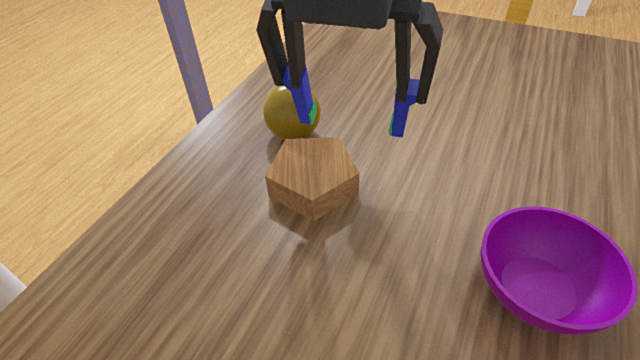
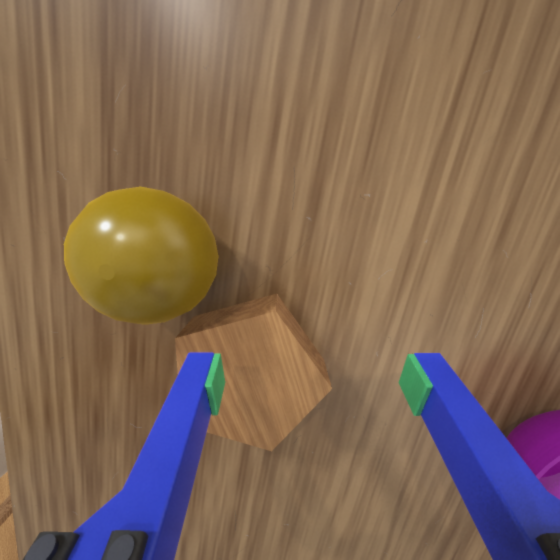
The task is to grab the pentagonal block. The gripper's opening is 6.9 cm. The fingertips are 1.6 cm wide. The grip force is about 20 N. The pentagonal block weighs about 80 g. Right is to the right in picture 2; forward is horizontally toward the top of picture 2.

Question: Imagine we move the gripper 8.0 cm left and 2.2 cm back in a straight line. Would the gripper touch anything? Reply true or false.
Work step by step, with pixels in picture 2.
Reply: Path of the gripper's tip: [312, 367] to [115, 415]
Height above the table: 5.7 cm to 5.7 cm
Nothing is in the way.
Answer: false
